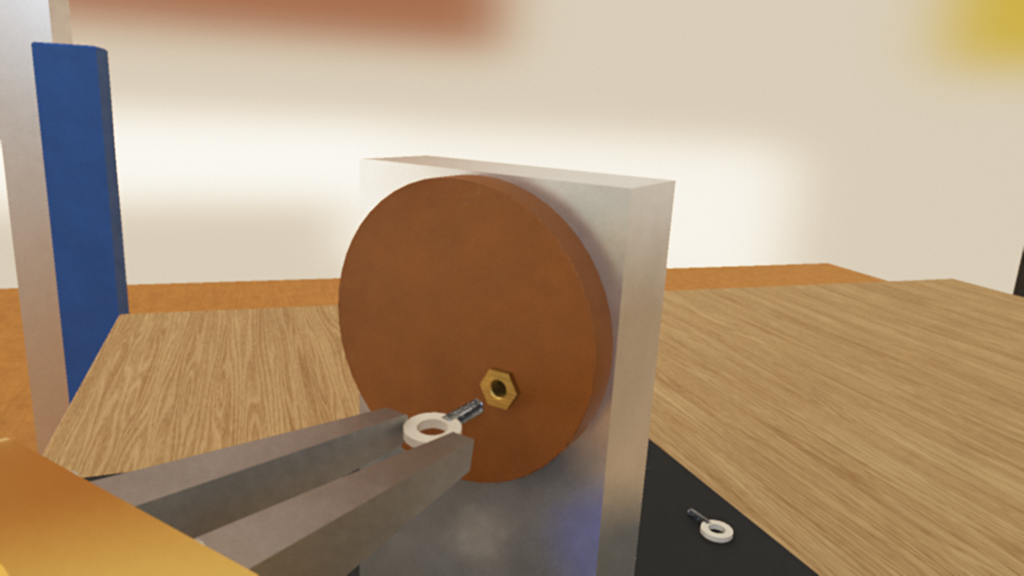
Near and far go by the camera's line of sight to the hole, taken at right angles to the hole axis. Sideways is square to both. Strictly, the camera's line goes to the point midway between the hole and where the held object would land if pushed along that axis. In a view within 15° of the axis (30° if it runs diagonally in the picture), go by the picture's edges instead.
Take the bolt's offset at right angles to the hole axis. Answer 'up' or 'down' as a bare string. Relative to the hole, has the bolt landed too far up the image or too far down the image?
down
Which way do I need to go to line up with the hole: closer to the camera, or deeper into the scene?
Closer to the camera.
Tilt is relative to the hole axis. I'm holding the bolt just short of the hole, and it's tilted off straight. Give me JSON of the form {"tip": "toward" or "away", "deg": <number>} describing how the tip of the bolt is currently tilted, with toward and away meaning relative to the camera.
{"tip": "toward", "deg": 8}
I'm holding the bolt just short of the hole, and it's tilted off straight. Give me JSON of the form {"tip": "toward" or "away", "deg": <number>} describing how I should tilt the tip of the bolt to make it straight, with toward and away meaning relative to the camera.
{"tip": "away", "deg": 8}
